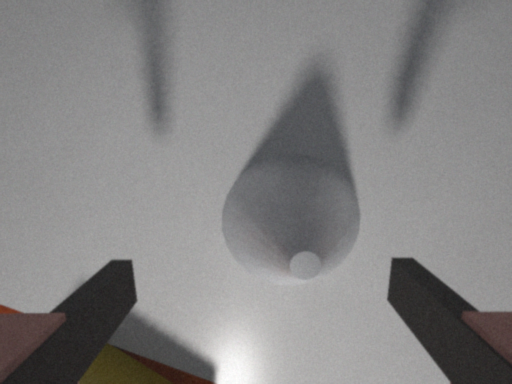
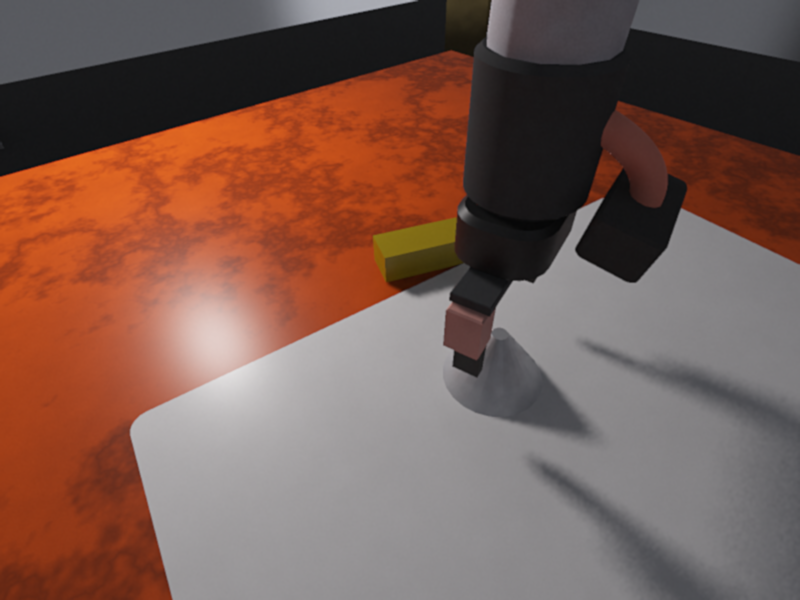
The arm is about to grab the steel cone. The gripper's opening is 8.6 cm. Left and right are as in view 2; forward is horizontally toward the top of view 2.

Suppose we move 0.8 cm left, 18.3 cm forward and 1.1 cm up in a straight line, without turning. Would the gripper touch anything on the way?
No
